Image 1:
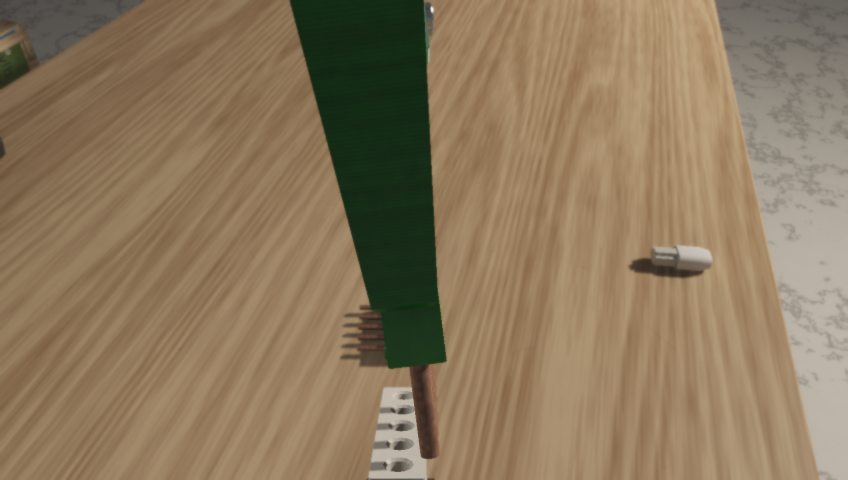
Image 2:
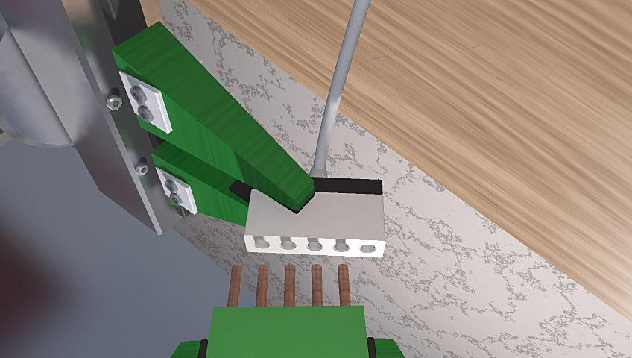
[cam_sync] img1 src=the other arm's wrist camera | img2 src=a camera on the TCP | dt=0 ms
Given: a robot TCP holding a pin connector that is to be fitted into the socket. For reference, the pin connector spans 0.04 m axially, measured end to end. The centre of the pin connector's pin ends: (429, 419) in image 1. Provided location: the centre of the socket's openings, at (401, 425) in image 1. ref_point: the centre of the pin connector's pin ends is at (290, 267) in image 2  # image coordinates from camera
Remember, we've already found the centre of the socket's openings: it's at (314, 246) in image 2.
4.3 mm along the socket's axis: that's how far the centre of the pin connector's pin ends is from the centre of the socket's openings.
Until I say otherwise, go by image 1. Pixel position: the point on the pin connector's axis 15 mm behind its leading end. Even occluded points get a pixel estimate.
(419, 340)
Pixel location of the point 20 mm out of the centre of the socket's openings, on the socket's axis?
(401, 327)
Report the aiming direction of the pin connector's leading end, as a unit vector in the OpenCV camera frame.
[0.12, 0.99, 0.08]
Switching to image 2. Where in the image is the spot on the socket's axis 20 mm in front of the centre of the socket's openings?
(311, 309)
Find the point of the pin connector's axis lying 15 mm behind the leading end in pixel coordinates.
(289, 311)
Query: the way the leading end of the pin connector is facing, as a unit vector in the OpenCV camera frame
[-0.02, -0.70, 0.72]
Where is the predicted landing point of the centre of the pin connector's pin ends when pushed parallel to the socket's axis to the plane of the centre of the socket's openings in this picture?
(291, 254)
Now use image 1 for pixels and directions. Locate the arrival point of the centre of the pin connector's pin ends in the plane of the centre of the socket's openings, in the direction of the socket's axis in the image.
(429, 441)
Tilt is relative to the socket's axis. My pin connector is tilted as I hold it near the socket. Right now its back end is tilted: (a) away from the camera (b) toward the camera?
a
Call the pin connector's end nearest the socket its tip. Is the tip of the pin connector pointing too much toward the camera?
Yes
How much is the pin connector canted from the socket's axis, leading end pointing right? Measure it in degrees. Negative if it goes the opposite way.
7
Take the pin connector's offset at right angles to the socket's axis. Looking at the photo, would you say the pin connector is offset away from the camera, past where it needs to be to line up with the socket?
No
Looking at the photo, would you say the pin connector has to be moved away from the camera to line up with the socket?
Yes
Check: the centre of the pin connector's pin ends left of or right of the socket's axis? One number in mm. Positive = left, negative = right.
-5.4
